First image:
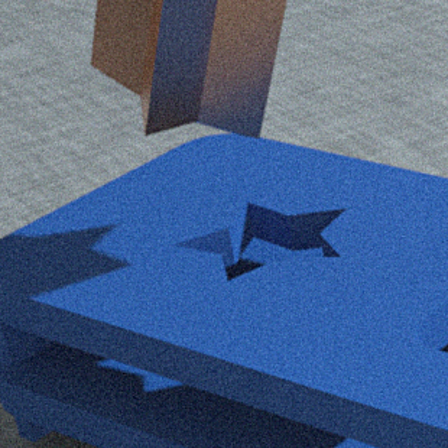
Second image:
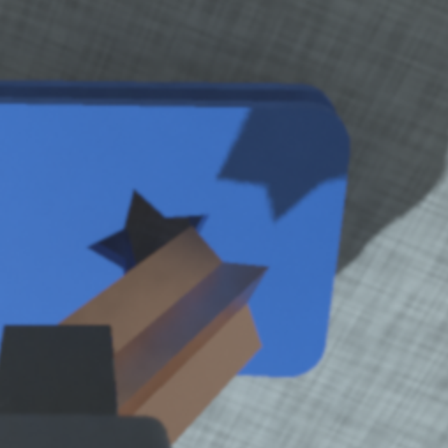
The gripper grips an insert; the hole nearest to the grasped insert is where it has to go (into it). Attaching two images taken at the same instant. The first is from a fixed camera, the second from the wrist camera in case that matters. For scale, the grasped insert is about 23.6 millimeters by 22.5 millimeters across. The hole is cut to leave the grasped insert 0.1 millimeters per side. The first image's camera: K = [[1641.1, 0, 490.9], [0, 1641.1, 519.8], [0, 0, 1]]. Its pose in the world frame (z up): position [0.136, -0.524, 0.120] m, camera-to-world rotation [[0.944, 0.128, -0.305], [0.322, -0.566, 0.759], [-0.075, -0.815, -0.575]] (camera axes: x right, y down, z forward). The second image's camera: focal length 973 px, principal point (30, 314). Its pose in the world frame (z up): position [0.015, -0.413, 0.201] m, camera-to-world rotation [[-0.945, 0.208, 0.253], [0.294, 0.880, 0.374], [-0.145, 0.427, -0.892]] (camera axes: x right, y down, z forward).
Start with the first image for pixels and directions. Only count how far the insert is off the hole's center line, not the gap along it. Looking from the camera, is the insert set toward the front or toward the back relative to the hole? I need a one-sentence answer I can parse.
It is set toward the back.

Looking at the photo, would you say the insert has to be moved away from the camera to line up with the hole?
No

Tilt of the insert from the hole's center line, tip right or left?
Left

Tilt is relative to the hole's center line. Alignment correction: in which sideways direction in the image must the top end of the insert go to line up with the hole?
Left

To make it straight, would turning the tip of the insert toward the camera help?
Yes
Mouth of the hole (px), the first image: (267, 237)
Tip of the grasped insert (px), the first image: (186, 95)
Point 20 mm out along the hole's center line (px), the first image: (242, 91)
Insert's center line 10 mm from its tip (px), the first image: (196, 29)
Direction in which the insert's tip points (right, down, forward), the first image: [-0.26, 0.63, 0.73]
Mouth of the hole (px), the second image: (152, 249)
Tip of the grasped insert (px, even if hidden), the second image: (212, 292)
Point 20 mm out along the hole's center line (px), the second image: (148, 292)
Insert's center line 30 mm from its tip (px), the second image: (132, 363)
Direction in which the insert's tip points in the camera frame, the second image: [0.54, -0.37, 0.76]
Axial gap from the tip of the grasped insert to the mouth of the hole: 18 mm
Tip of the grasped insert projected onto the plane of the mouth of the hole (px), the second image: (210, 253)
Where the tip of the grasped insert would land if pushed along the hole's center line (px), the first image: (210, 221)
